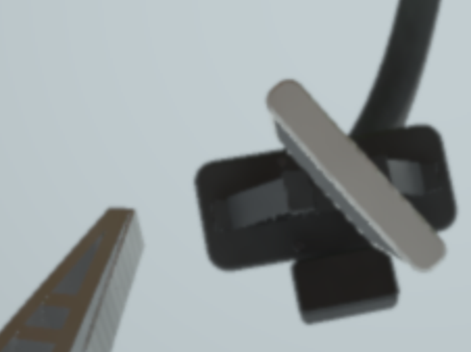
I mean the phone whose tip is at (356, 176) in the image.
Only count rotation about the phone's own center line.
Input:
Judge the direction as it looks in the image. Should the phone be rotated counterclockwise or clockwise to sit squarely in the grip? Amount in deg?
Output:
Clockwise, 31 degrees

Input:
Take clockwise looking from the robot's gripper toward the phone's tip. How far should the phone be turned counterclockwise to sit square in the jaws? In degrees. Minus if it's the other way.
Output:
31

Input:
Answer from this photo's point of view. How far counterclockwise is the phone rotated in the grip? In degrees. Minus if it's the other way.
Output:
31
